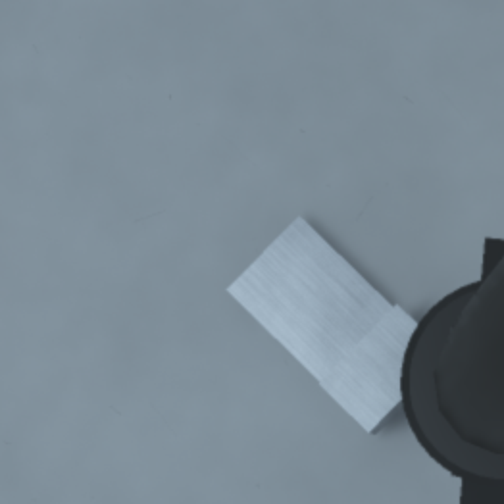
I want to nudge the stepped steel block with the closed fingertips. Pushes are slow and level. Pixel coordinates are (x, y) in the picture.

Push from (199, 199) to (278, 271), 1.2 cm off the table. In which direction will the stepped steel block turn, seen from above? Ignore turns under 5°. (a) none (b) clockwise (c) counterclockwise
a
